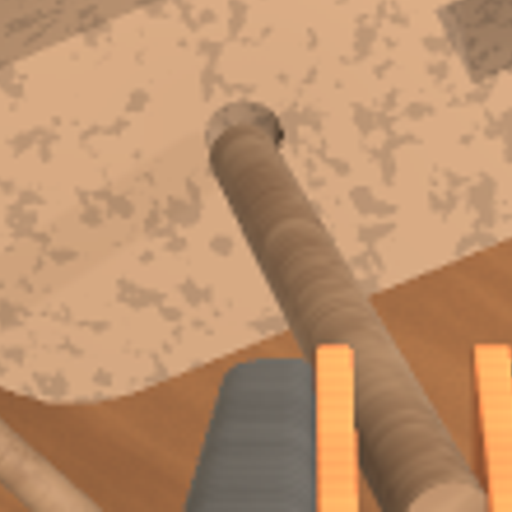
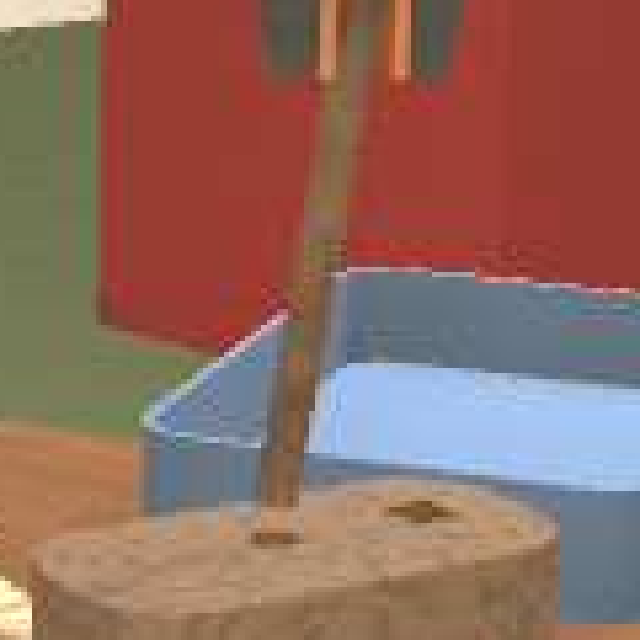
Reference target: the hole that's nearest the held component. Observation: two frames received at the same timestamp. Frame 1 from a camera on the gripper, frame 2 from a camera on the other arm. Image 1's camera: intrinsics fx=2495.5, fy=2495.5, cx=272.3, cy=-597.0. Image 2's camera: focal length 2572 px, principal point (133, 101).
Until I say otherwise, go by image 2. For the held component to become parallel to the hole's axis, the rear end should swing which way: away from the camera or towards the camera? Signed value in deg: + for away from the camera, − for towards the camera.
-16
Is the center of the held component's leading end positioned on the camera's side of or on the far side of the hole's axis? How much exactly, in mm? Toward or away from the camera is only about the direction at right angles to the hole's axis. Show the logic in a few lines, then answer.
Image 2: tip at (274, 506), hole at (274, 539)
Image 1: tip at (243, 157), hole at (244, 135)
Let g be the gap along the axis, d the offset away from image 2's camera, and s the offset to the right in image 2
s ≈ -0.1 mm
In image 2 it looks 3.9 mm out along the axis: 0.95 g + 0.32 d = 3.9
In image 1 it looks 1.7 mm out along the axis: 0.52 g - 0.85 d + 0.12 s = 1.7
Solving: g = 4.0 mm, d = 0.4 mm
Answer: far side, 0.4 mm
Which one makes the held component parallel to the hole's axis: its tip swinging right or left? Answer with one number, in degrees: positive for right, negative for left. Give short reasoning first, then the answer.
Tip at (274, 506)
50 mm back along its center line: (343, 105)
If it were straight, that would be at (287, 101)
The difference has a component of 57.4 px right
At about 8.25 px/mm, that's 57.4 / 8.25 = 7.0 mm
Its rear end leans asin(7.0 / 50) = 8° that way, so its tip points left
Answer: 8
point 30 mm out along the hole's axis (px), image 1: (236, 366)
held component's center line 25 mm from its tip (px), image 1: (301, 264)
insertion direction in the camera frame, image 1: [0.01, -0.26, 0.97]
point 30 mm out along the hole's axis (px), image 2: (281, 299)
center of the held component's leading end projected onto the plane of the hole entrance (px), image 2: (273, 537)
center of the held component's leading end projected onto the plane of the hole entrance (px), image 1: (244, 130)
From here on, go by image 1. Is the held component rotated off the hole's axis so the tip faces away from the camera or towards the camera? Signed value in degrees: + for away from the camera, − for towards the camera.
15
